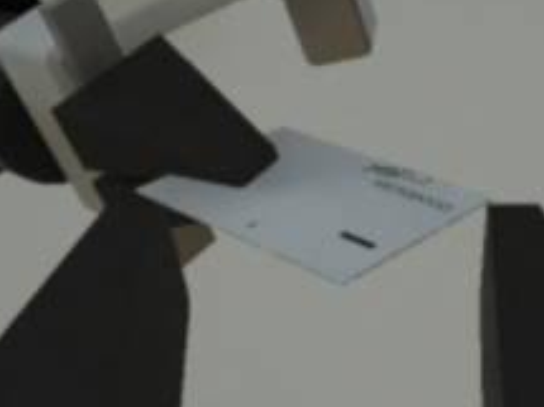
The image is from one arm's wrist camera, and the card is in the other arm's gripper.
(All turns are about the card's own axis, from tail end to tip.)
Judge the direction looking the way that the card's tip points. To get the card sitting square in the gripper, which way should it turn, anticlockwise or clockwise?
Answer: Clockwise
